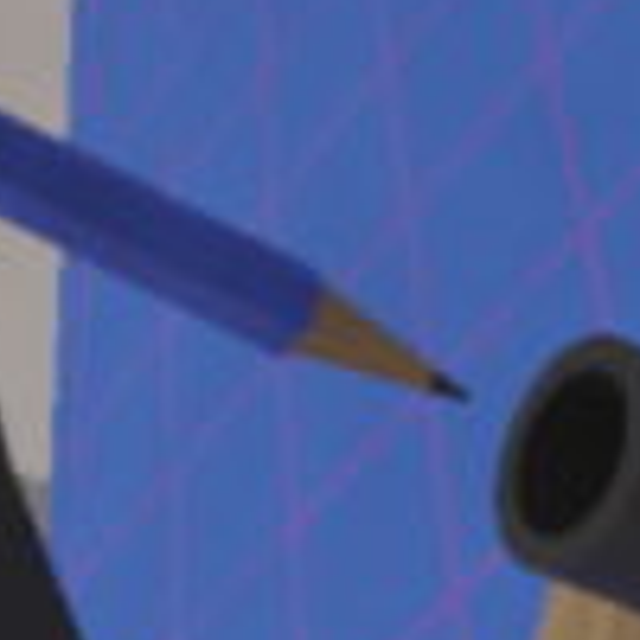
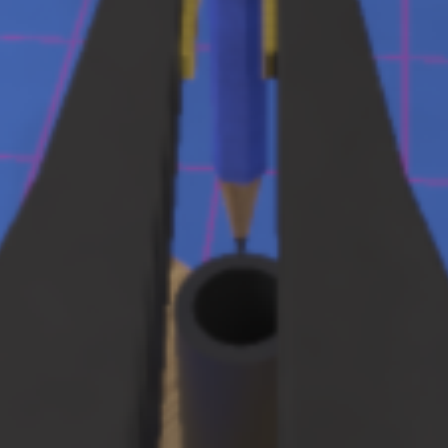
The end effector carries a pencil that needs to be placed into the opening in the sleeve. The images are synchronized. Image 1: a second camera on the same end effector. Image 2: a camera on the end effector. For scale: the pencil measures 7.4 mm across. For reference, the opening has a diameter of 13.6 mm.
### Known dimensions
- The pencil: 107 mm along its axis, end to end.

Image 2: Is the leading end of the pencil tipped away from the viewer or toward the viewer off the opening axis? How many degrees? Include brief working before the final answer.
If it were straight, the pencil would be seen about 42° from end-on
It's seen about 48° from end-on
Its tail end leans 48 - 42 = 6° away from the viewer, so its leading end points toward the viewer
So: Toward, 6°
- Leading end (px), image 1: (467, 398)
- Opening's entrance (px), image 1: (569, 451)
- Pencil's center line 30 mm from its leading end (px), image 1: (116, 221)
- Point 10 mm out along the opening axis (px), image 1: (457, 404)
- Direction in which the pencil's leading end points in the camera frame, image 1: [0.89, 0.45, 0.10]
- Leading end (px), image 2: (241, 254)
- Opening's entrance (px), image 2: (241, 305)
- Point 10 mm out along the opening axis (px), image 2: (240, 255)
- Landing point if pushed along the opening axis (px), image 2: (241, 298)
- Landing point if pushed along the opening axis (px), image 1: (566, 439)
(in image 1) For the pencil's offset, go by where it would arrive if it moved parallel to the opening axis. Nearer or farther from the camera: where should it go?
nearer
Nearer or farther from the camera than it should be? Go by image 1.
farther
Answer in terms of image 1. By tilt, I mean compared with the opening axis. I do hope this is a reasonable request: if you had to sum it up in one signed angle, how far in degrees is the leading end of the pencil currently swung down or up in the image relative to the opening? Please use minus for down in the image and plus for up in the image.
-4°
